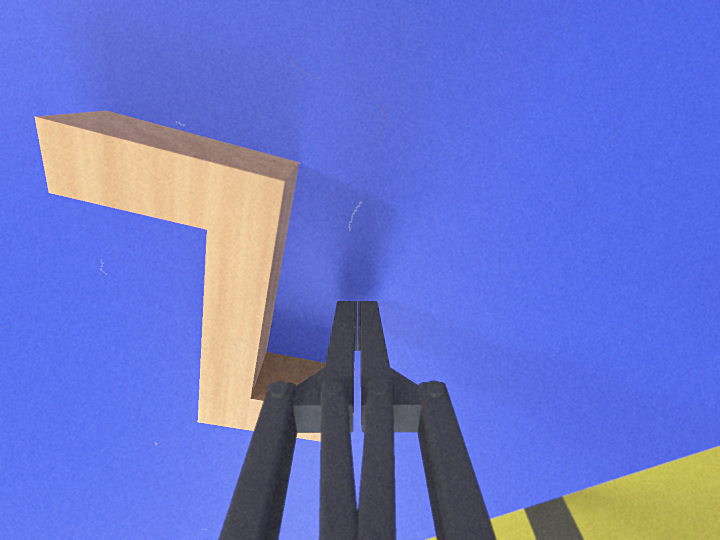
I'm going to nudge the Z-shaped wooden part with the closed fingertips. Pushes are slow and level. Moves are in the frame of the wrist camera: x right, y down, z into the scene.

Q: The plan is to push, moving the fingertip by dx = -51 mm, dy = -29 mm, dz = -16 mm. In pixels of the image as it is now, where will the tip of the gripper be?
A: (214, 237)

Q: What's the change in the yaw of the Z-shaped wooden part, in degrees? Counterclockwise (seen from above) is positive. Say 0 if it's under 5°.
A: 19

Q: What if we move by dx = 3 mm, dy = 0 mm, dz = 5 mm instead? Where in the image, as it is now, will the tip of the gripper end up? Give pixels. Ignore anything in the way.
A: (364, 311)

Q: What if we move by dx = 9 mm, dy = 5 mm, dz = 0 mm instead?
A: (380, 325)
